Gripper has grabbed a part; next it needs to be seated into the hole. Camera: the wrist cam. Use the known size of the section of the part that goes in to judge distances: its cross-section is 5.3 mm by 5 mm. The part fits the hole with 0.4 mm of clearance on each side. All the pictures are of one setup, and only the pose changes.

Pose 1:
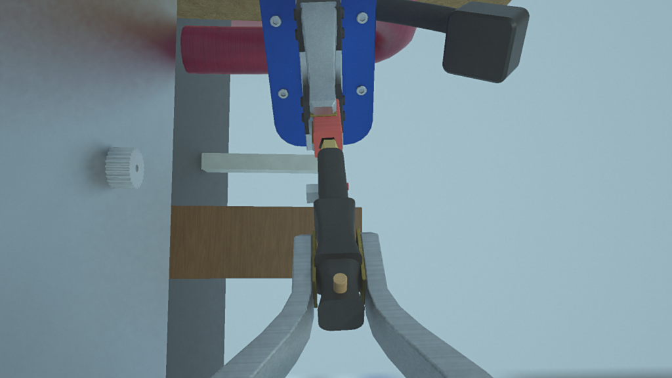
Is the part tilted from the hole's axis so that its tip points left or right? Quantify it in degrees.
0 degrees
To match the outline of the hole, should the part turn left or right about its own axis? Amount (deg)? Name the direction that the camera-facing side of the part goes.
1 degree left
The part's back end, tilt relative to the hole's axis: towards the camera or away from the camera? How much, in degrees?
2 degrees away
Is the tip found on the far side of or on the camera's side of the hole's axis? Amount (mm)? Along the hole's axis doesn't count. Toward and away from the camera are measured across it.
4 mm to the camera's side

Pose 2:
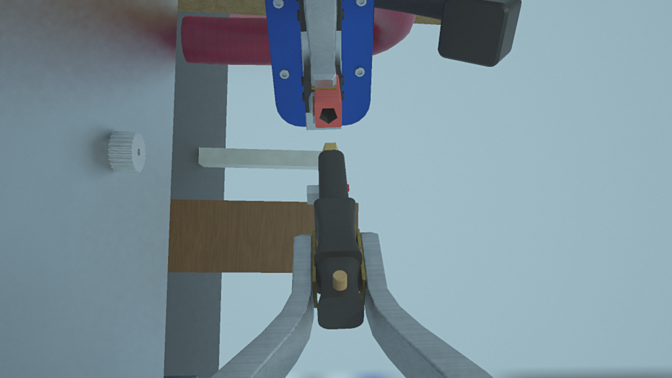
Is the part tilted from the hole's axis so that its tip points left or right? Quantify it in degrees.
0 degrees
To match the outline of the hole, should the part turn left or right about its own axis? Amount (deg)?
0 degrees
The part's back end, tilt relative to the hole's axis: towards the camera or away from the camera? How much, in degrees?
0 degrees
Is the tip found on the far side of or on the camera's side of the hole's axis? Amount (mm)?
0 mm

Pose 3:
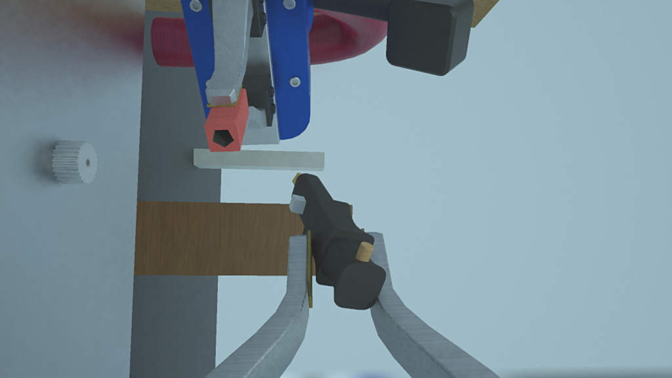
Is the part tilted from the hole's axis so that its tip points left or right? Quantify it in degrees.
9 degrees left
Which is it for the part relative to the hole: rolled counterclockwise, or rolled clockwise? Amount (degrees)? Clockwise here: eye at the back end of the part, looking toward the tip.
22 degrees clockwise
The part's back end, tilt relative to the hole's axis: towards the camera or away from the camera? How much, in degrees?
18 degrees towards
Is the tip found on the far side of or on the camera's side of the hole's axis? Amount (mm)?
10 mm to the far side

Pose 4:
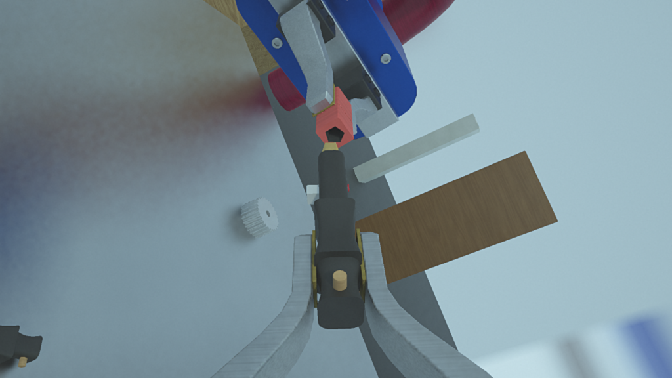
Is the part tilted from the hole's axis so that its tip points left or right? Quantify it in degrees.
2 degrees left
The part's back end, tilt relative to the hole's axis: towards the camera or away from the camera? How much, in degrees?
0 degrees
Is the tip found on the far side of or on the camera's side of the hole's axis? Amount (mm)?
2 mm to the camera's side

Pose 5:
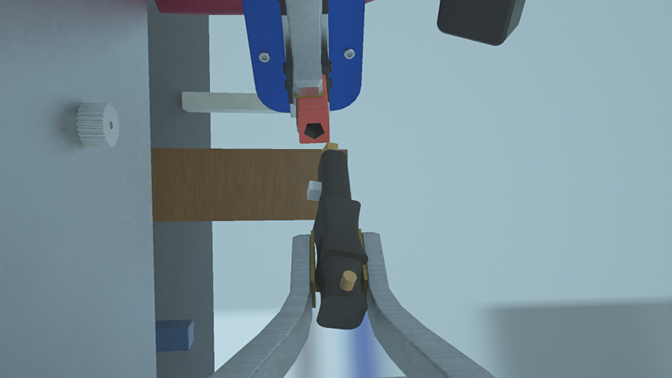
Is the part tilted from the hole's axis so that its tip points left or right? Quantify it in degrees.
1 degree right
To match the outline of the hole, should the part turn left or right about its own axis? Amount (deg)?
13 degrees left
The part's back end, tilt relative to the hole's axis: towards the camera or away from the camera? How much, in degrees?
8 degrees towards
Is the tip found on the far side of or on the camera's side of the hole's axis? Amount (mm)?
6 mm to the far side

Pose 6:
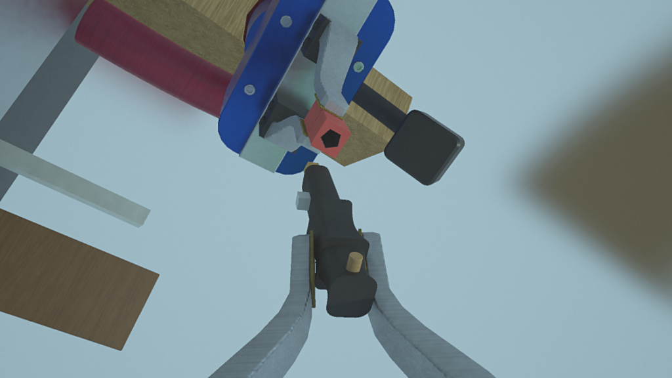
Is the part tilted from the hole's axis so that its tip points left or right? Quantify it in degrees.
1 degree left
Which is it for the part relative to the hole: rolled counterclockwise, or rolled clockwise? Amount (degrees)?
21 degrees counterclockwise
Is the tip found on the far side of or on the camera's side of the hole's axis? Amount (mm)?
7 mm to the far side

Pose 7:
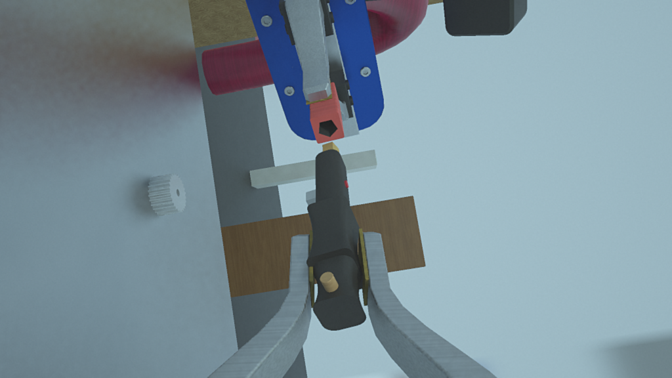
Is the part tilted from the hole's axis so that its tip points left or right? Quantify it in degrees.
1 degree right
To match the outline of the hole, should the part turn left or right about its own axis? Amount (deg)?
6 degrees right
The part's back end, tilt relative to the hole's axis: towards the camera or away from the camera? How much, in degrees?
1 degree away
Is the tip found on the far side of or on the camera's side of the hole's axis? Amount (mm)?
2 mm to the far side
